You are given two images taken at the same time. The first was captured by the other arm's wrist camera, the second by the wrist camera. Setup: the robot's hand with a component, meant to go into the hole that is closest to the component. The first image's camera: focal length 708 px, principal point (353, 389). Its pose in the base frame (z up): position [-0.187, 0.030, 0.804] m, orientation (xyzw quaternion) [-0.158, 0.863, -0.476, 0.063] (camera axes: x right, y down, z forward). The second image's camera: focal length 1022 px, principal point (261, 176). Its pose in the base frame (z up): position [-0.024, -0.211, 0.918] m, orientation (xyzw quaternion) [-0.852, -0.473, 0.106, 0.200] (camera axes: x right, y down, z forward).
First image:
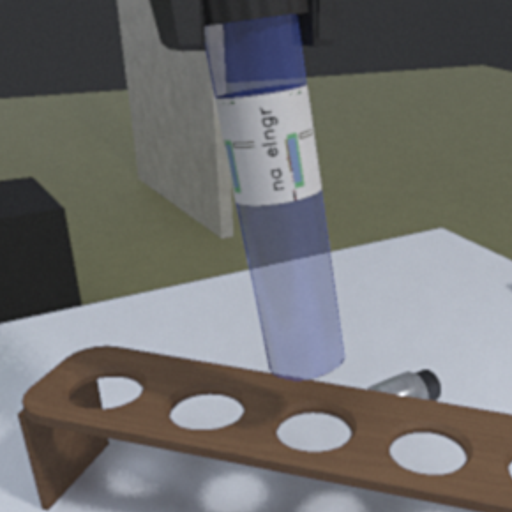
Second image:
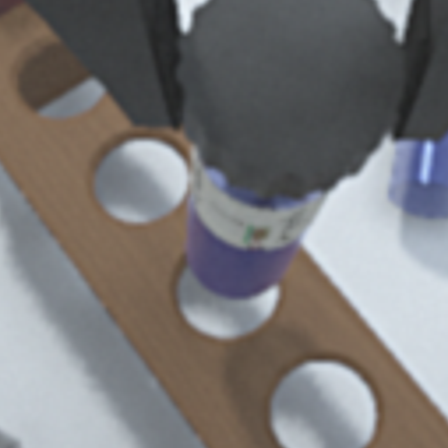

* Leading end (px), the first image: (307, 363)
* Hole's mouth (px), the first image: (314, 424)
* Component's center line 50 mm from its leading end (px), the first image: (282, 219)
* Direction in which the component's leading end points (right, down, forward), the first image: [0.12, 0.88, 0.47]
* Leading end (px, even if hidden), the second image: (238, 248)
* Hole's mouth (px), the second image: (227, 286)
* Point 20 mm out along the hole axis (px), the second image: (225, 259)
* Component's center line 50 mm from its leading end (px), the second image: (254, 194)
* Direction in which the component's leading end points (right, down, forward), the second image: [-0.09, 0.29, 0.95]
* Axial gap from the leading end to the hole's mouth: 27.1 mm
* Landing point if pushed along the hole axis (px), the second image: (239, 285)
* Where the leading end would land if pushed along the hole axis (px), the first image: (306, 428)
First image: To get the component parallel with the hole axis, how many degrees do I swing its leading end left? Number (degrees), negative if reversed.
9
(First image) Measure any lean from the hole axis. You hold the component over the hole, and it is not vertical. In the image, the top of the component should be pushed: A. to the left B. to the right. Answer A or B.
B
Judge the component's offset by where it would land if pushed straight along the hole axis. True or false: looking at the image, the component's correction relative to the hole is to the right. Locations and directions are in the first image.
True
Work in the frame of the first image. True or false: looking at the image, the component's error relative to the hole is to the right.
False
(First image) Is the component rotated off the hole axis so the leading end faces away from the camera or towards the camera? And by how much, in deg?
Towards, 5°
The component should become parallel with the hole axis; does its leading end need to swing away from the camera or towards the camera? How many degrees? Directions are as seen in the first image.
Away, 5°
